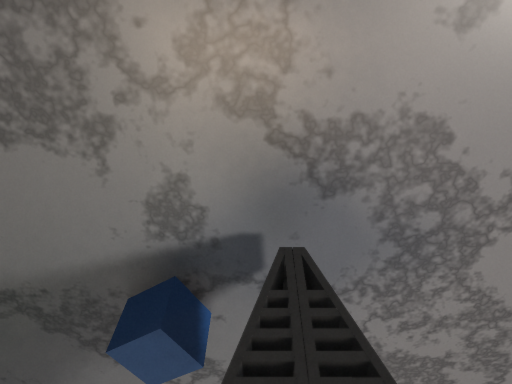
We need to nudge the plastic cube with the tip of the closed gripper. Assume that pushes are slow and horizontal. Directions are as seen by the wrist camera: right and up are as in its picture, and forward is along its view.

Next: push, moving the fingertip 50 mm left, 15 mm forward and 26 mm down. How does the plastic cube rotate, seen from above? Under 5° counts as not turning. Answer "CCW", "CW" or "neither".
CCW

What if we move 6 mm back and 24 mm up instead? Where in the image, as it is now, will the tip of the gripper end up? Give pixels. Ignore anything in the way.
[292, 192]
